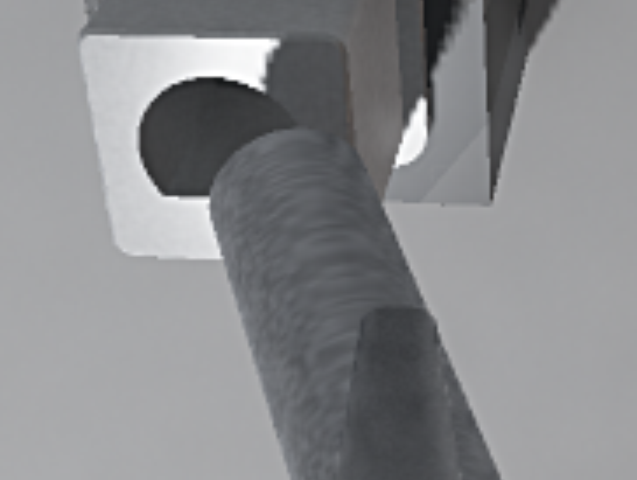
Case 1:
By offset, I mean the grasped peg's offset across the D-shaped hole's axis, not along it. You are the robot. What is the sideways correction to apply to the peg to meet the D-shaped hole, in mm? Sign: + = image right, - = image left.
-6 mm

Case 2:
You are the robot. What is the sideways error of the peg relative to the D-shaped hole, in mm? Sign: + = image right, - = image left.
+6 mm

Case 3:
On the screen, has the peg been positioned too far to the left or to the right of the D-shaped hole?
It has been positioned too far to the right.

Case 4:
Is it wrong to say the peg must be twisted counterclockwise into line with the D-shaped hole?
No

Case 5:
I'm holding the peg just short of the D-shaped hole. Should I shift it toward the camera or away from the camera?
I should shift it away from the camera.

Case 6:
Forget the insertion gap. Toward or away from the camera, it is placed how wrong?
Too much toward the camera

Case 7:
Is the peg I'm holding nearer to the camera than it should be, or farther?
It's nearer than it should be.

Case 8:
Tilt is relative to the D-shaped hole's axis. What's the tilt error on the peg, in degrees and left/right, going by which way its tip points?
24° left
